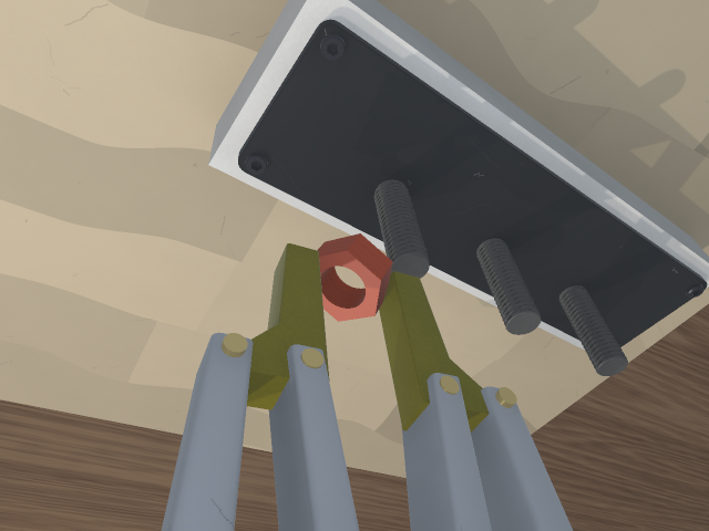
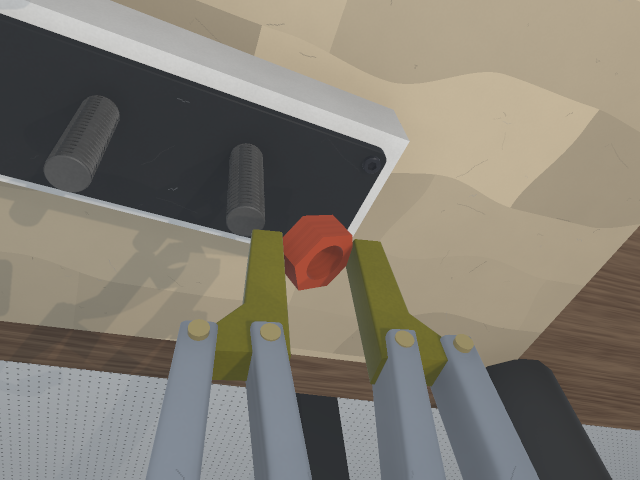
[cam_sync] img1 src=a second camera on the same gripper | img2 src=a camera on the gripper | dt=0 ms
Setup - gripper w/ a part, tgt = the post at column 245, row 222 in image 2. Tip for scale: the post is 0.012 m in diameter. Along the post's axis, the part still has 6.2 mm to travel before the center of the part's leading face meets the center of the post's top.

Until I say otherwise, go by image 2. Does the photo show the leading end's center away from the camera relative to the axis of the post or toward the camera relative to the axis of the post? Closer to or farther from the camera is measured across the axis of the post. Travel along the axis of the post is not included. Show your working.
Image 2: leading end at (305, 241), post at (245, 222)
Image 1: leading end at (356, 268), post at (410, 268)
Let g be the gap along the axis, d the offset away from image 2's camera, and s the offset to the right in image 2
s ≈ 17.5 mm
In image 2 it looks 5.2 mm out along the axis: 0.61 g + 0.79 d - 0.08 s = 5.2
In image 1 it looks -3.6 mm out along the axis: 0.69 g - 0.64 d - 0.32 s = -3.6
Solving: g = 6.2 mm, d = 3.6 mm
=> Away
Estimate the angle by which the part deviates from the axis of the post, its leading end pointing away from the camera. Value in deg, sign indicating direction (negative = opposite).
-6
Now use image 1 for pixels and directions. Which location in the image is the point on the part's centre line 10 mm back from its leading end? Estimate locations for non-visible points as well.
(342, 287)
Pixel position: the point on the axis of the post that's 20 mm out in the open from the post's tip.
(423, 319)
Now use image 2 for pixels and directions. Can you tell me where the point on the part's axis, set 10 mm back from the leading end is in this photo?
(324, 262)
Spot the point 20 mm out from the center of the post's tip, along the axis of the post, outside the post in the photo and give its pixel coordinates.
(244, 268)
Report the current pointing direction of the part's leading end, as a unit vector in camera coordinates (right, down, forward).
[-0.55, -0.61, 0.57]
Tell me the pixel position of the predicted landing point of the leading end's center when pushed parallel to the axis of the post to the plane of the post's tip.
(304, 228)
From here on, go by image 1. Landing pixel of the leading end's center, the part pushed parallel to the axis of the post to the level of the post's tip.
(353, 253)
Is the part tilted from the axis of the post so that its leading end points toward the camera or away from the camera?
Away
